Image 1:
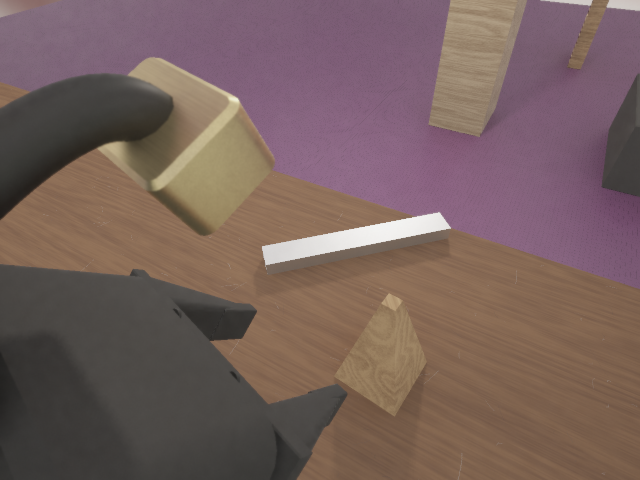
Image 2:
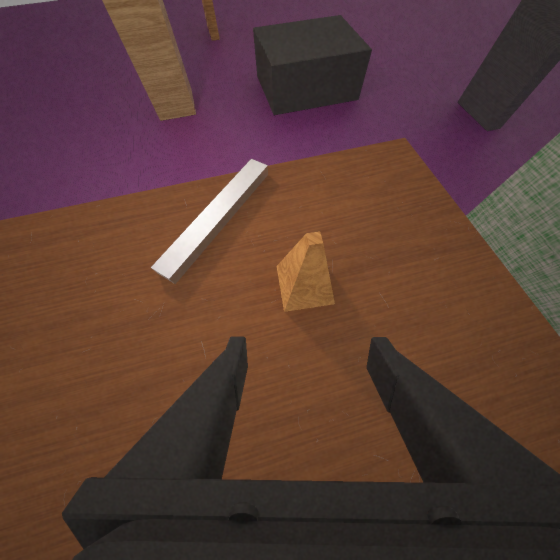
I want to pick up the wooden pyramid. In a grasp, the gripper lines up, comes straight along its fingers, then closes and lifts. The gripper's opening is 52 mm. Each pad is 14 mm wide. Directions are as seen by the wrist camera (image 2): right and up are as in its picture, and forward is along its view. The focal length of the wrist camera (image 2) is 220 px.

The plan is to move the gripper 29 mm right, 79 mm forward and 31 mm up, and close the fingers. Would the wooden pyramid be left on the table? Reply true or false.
true

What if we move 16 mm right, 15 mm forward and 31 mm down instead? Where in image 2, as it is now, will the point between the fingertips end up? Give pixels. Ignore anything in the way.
(336, 405)

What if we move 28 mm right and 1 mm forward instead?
(372, 352)
